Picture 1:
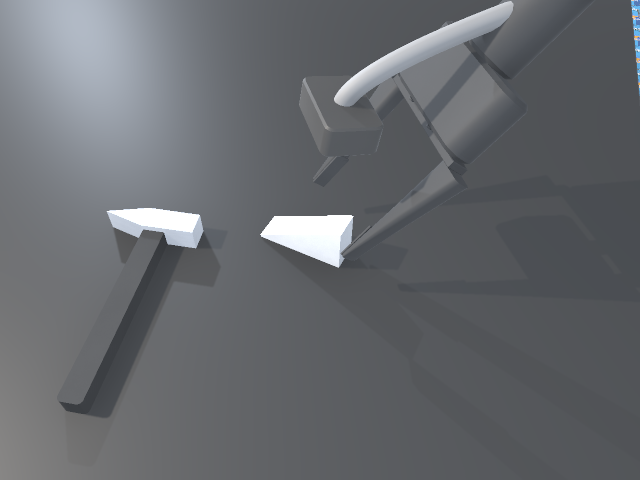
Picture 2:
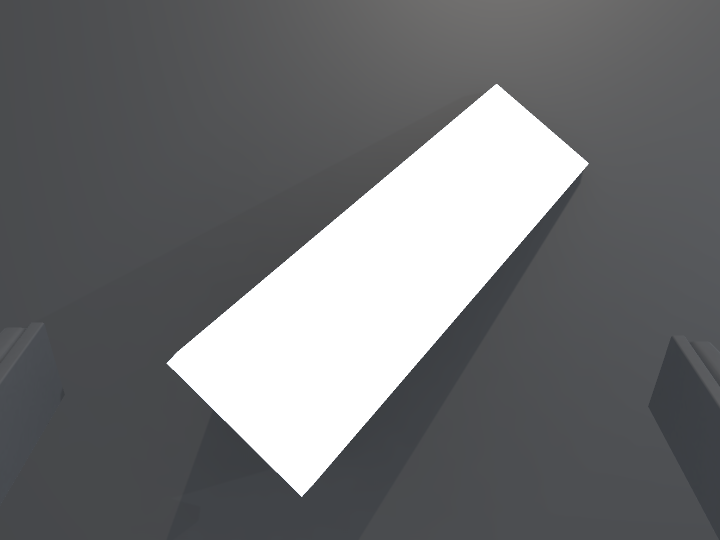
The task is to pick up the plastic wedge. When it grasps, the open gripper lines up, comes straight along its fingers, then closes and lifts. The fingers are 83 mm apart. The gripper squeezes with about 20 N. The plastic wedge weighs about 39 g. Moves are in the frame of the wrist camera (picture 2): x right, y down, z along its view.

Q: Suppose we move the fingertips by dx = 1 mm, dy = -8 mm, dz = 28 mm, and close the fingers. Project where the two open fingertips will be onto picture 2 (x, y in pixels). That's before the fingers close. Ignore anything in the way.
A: (131, 292) and (590, 301)

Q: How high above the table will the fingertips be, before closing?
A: 10 mm

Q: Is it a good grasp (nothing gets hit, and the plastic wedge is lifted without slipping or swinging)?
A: Yes

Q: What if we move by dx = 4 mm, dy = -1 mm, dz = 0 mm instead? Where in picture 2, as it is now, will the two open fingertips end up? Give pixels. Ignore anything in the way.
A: (86, 349) and (688, 361)

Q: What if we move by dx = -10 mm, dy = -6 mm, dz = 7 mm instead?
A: (10, 312) and (569, 323)

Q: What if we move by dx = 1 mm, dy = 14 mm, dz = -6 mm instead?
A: (45, 476) and (689, 489)

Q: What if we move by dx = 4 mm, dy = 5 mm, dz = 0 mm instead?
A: (87, 397) and (689, 409)

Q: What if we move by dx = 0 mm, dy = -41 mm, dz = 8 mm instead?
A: (81, 76) and (633, 87)
